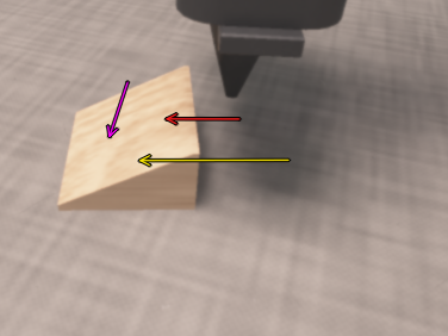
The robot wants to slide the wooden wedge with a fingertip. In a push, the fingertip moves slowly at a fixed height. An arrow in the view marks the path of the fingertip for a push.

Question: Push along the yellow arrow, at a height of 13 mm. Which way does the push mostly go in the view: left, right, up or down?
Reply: left

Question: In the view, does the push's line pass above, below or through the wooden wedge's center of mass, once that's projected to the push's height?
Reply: Below it

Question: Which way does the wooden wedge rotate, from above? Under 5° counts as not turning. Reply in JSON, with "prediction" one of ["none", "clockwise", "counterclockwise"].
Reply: {"prediction": "clockwise"}
